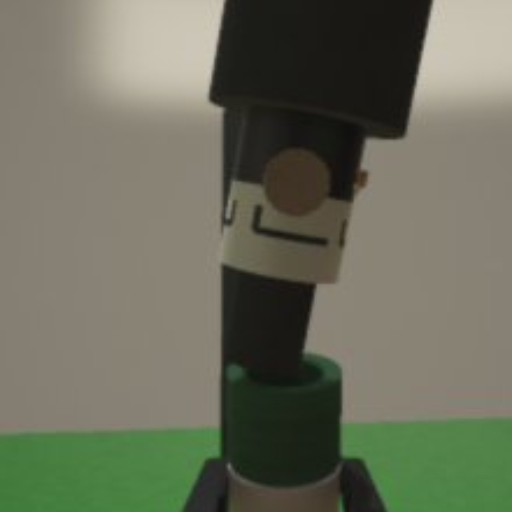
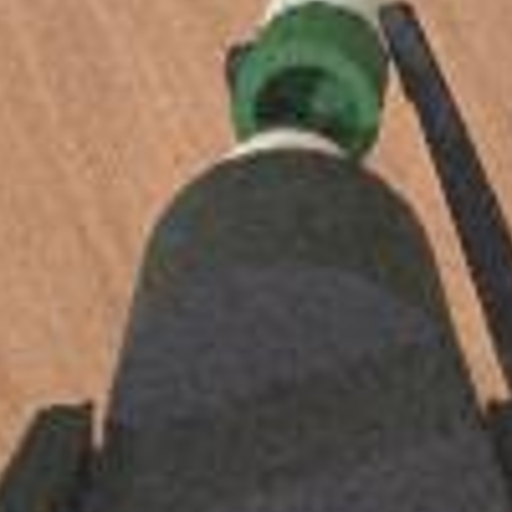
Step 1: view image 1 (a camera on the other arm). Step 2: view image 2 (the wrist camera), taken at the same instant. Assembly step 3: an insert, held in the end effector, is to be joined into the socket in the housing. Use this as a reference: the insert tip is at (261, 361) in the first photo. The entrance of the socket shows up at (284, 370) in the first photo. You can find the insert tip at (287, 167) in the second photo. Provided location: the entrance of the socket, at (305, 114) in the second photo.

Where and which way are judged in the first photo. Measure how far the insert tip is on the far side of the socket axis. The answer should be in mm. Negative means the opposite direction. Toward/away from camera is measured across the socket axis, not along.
-5

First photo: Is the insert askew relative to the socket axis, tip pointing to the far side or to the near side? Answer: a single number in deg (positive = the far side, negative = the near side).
-5

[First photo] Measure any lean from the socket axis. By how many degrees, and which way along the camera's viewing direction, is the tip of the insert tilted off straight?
5° toward the camera

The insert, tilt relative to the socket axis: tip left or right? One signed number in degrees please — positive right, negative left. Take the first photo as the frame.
-11
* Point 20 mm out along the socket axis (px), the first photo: (284, 261)
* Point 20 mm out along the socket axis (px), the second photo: (284, 183)
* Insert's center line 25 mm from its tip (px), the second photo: (288, 235)
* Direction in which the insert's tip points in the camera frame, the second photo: [0.01, -0.15, 0.99]
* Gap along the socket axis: 4 mm
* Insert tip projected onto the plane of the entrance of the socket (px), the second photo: (290, 155)
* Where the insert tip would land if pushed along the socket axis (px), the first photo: (261, 381)
